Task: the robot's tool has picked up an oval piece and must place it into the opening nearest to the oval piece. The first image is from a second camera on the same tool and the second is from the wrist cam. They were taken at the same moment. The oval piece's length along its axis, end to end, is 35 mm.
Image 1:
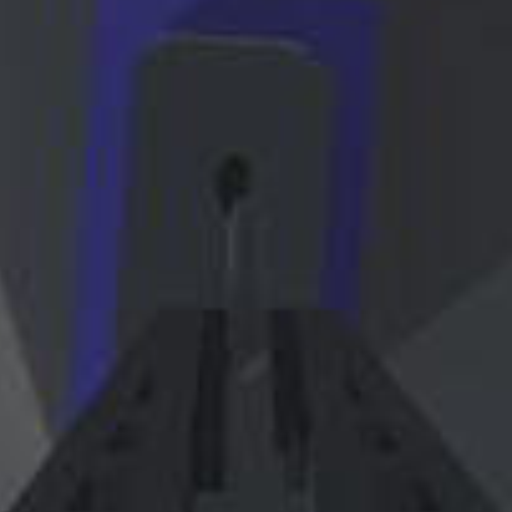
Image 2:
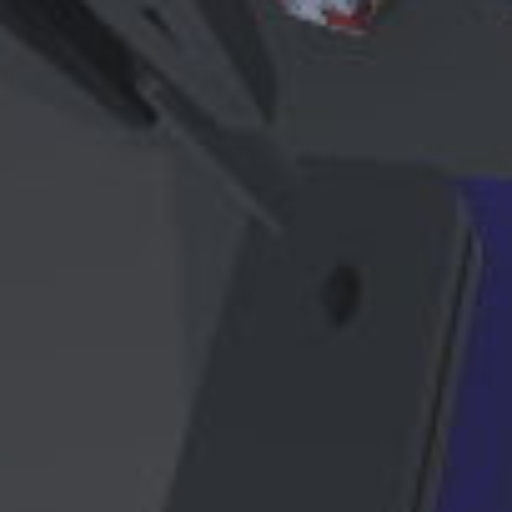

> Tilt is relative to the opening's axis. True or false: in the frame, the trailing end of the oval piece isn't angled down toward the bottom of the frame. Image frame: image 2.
False
